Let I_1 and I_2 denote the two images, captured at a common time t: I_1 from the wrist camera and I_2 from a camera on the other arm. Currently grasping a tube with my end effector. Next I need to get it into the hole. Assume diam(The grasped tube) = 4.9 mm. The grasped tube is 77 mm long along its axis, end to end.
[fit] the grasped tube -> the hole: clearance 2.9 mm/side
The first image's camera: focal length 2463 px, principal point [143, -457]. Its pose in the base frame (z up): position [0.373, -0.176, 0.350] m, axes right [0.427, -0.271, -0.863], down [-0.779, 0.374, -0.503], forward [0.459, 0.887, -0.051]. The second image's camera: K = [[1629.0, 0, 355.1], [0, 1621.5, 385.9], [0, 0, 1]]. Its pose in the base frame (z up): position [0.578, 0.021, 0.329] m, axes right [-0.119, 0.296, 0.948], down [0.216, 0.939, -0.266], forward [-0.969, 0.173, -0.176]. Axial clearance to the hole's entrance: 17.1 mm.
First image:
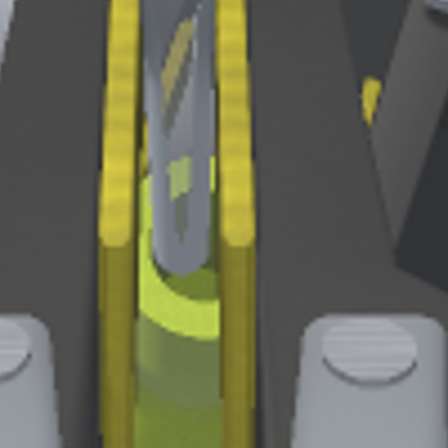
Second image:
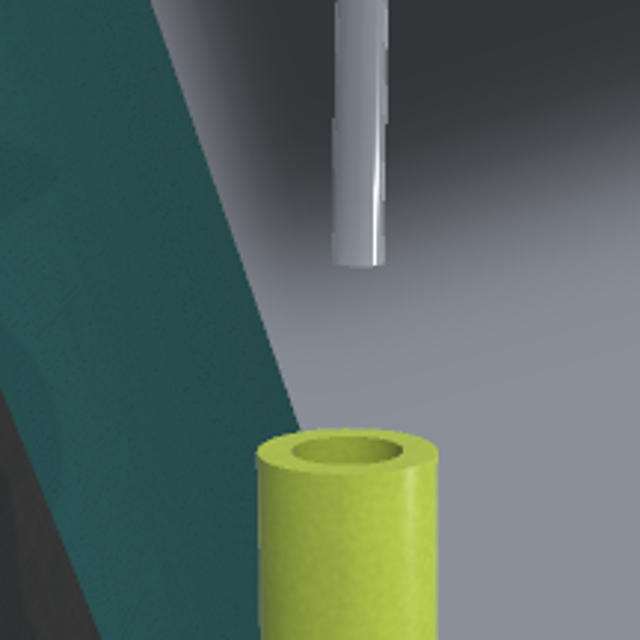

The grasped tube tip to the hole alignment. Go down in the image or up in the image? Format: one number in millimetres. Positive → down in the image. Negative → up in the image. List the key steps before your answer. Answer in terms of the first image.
Leading end at [181, 246], hole at [205, 245]
Gap along the axis ≈ 17.1 mm
Pushed straight in, it lands at [177, 294]
Its miss has a component of 49.1 px down in the image
Scale that way ≈ 10.8 px/mm
Offset = 49.1 / 10.8 = 4.5 mm
Final answer: -4.5

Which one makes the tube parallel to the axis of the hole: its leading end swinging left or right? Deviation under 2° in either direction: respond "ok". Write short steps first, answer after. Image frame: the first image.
Leading end at [181, 246]
50 mm back along its center line: [178, 61]
If it were straight, that would be at [194, 61]
The difference has a component of 15.7 px left
At about 14.33 px/mm, that's 15.7 / 14.33 = 1.1 mm
Its rear end leans asin(1.1 / 50) = 1° that way, so its leading end points right
Final answer: ok

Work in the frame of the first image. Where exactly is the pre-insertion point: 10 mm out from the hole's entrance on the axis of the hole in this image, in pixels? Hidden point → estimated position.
[208, 216]

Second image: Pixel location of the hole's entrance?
[347, 450]

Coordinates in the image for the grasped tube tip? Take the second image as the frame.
[357, 263]

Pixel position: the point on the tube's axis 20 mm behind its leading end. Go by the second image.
[361, 48]

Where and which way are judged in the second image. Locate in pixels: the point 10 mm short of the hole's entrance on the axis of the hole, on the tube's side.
[346, 346]

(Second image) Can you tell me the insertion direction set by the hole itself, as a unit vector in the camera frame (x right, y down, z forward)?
[0.00, 0.98, 0.22]

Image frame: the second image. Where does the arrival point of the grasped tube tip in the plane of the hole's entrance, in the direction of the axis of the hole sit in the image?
[358, 436]

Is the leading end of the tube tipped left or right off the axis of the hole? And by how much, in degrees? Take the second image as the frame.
Left, 1°
